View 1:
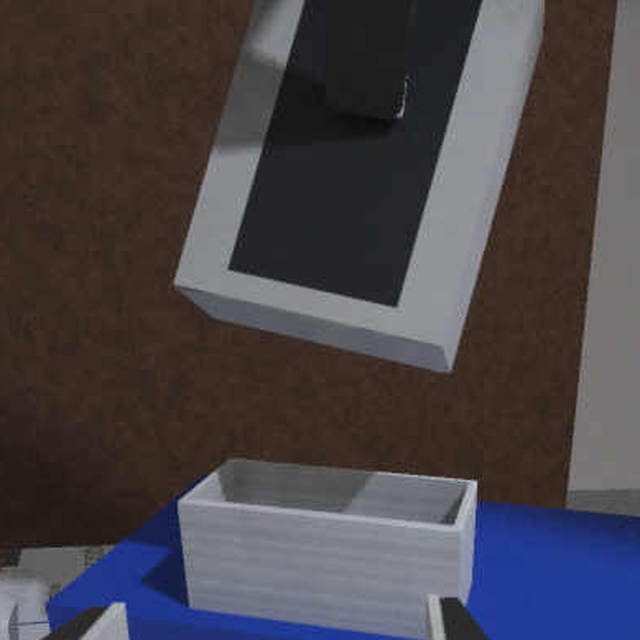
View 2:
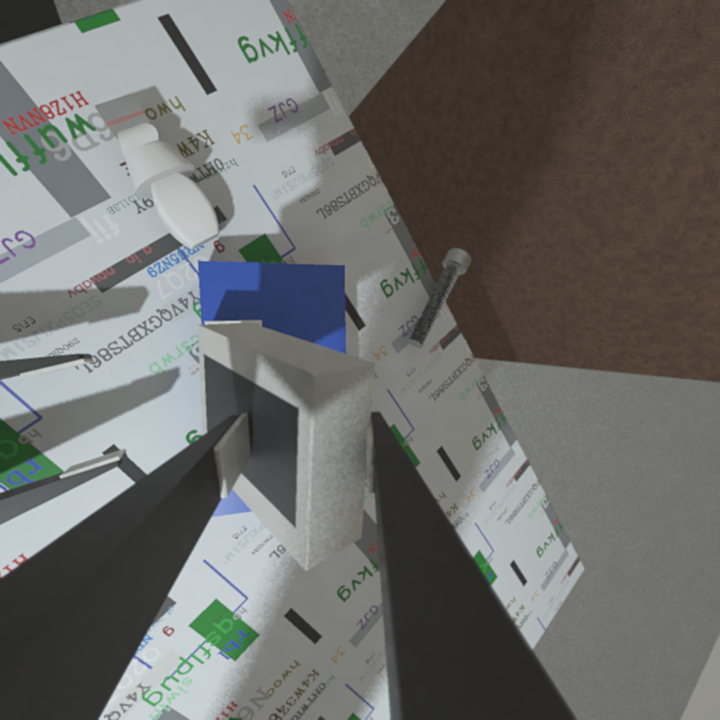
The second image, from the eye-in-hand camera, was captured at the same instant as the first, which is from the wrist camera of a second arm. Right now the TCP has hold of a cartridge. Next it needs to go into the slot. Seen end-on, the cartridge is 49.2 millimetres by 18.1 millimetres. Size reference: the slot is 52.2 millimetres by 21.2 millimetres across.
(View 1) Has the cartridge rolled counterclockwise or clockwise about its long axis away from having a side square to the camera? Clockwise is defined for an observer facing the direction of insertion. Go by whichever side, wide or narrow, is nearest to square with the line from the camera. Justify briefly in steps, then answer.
Across its leading end, its midline runs from (196, 303) to (443, 362)
Square to the camera, that would run from (184, 291) to (440, 371)
So it's rolled about 19° clockwise
Answer: Clockwise

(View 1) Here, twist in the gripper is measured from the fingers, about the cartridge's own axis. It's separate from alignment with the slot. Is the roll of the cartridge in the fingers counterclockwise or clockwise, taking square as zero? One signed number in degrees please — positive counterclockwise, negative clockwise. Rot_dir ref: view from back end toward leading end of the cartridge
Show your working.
Across its leading end, its midline runs from (196, 303) to (443, 362)
Square in the fingers, that would run from (190, 298) to (443, 366)
So it's rolled about 7° clockwise
Answer: -7

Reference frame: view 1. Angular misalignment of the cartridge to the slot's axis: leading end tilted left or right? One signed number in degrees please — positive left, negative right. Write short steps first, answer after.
Leading end at (316, 332)
30 mm back along its center line: (360, 175)
If it were straight, that would be at (310, 151)
The difference has a component of 50.8 px right
At about 5.72 px/mm, that's 50.8 / 5.72 = 8.9 mm
Its back end leans asin(8.9 / 30) = 17° that way, so its leading end points left
Answer: 17

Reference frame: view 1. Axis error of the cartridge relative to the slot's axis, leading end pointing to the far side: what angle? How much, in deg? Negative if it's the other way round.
-24
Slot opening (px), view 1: (332, 489)
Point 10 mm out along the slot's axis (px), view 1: (331, 442)
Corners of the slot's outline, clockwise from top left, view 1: (188, 498), (232, 460), (469, 482), (453, 525)
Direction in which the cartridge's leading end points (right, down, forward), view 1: [-0.27, 0.96, -0.03]
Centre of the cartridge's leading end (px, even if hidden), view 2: (225, 389)
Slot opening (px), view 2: (236, 381)
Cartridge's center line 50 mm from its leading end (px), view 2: (299, 439)
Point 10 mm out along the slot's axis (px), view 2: (234, 384)
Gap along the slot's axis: 31.6 mm
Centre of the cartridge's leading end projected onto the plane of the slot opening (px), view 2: (232, 377)
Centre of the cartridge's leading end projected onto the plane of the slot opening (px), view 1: (321, 491)
